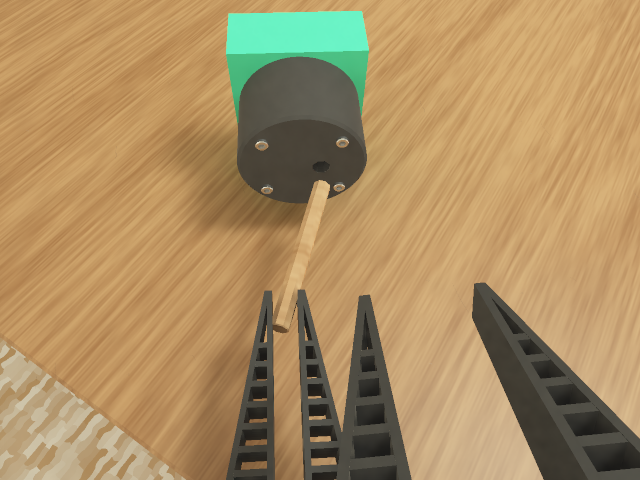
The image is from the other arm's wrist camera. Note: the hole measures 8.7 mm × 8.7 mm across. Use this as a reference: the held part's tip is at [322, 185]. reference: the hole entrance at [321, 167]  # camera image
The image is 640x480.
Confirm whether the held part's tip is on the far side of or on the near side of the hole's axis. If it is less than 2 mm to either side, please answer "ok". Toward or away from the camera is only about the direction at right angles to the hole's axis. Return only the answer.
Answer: far side
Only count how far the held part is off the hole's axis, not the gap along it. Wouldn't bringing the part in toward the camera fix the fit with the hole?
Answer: Yes
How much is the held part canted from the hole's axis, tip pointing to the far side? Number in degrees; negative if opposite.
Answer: 2.6
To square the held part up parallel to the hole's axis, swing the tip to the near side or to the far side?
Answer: near side
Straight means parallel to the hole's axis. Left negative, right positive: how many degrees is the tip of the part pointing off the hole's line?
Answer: 16.3°
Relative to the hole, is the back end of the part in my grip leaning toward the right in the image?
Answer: No
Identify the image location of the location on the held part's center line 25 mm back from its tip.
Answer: [311, 221]
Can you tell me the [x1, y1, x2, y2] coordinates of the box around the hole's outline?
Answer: [313, 161, 329, 172]
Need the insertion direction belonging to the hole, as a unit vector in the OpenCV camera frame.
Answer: [-0.06, -0.84, 0.54]
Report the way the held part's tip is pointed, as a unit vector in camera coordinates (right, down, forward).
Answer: [0.23, -0.80, 0.55]
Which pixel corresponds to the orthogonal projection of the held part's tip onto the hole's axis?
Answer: [322, 180]
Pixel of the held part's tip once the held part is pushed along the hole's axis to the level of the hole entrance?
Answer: [321, 171]
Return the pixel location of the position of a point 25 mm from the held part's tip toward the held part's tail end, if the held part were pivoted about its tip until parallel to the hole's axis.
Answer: [325, 223]
